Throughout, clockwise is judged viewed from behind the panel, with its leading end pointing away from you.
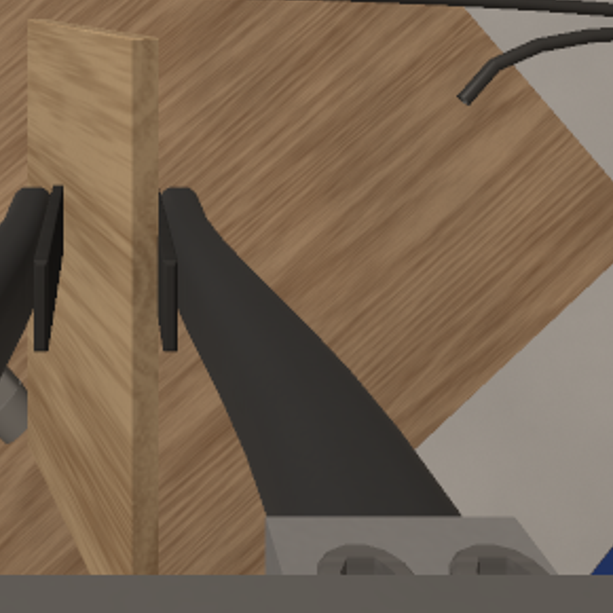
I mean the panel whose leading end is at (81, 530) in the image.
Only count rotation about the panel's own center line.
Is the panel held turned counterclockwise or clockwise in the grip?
Counterclockwise
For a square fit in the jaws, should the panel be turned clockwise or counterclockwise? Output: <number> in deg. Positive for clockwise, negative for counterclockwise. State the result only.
19
